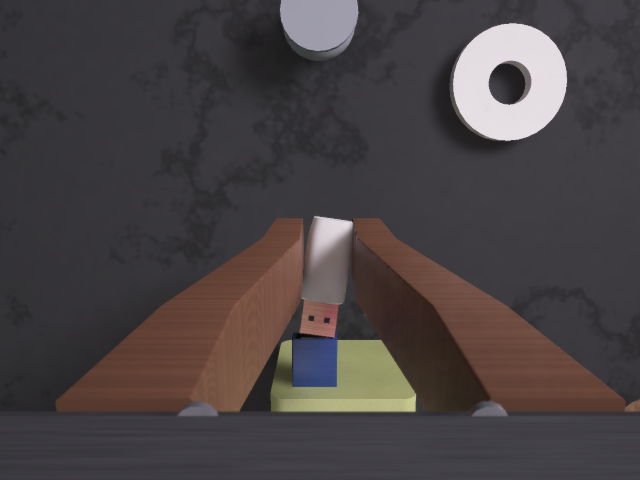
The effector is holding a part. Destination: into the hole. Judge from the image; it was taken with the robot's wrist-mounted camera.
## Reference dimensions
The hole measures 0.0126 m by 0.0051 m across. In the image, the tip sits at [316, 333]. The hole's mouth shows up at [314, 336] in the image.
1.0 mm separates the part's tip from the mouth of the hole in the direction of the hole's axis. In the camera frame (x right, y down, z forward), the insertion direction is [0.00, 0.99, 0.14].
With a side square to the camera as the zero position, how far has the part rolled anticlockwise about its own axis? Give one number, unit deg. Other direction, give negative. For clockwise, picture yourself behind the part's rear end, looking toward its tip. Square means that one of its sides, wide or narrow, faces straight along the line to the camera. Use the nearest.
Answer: 2

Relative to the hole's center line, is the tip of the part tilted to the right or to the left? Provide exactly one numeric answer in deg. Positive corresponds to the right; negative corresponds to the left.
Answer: -8

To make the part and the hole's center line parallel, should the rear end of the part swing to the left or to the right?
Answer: Left

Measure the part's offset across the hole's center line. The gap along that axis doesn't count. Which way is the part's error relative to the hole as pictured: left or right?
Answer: Right

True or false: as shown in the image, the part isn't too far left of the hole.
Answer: True

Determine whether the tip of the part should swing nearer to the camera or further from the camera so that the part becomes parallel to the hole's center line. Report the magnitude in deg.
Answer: Further, 2°
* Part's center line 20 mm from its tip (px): [325, 276]
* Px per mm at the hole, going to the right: 2.9
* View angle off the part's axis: 74°
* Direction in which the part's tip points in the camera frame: [-0.14, 0.98, 0.11]
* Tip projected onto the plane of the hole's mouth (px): [316, 336]
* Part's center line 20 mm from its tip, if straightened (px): [316, 276]
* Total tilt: 8°
